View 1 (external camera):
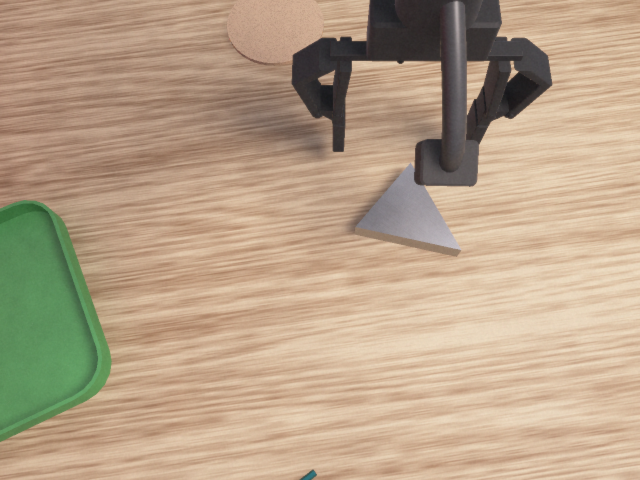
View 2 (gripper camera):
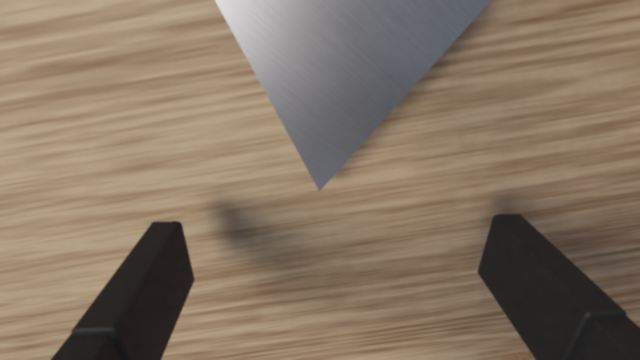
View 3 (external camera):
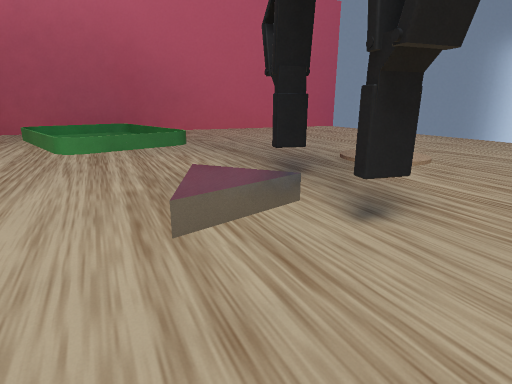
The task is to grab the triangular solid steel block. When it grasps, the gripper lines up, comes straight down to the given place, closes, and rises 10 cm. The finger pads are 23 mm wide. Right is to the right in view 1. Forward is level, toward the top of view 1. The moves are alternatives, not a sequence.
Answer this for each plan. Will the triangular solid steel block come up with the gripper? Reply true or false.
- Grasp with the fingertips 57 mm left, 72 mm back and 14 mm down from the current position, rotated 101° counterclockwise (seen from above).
false
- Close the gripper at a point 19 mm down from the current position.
false
